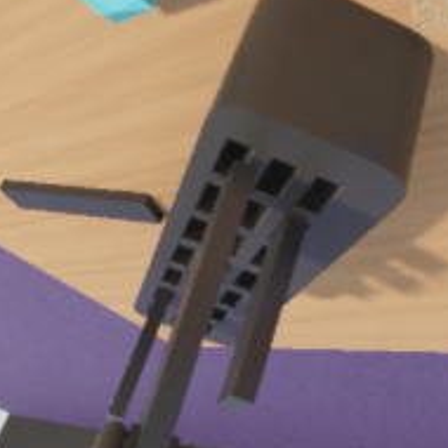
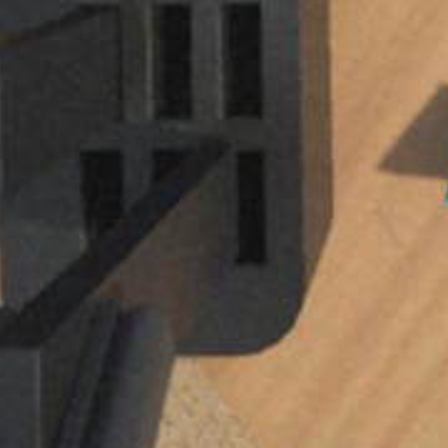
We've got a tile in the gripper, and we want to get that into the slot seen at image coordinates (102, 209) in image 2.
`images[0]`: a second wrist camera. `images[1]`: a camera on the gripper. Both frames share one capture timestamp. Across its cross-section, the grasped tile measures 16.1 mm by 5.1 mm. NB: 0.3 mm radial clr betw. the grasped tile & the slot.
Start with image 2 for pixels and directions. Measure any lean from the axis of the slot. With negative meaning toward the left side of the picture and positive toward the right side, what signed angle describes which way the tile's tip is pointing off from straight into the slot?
+2°

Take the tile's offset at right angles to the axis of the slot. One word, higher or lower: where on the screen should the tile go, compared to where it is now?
lower

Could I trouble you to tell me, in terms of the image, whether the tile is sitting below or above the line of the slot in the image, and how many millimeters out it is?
Above, 2 mm

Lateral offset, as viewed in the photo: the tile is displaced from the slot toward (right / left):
Right

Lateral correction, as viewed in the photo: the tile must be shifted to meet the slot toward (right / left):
Left
